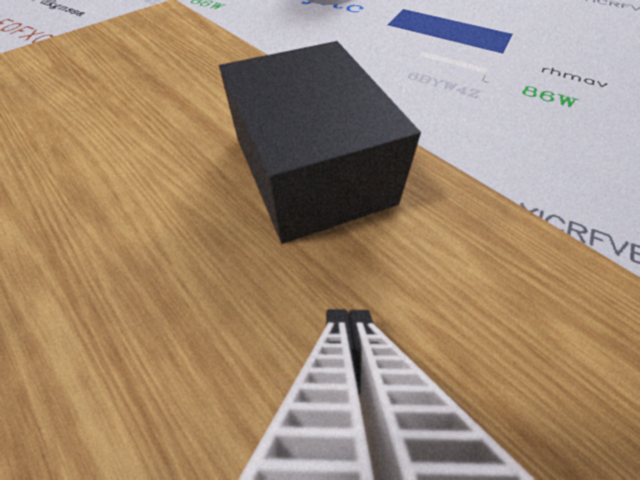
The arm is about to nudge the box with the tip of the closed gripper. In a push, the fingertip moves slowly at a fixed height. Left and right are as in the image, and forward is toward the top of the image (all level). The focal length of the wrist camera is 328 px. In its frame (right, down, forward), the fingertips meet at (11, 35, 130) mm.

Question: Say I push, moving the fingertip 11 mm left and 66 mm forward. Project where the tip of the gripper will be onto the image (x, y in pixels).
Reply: (318, 201)

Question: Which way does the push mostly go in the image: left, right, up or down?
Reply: up

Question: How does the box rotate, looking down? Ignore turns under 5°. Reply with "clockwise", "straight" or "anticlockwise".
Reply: straight

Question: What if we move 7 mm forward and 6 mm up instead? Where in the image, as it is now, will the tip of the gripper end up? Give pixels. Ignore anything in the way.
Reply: (347, 307)

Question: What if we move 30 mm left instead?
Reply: (271, 328)

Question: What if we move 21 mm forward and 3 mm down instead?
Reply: (344, 284)

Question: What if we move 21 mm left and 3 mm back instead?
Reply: (293, 335)
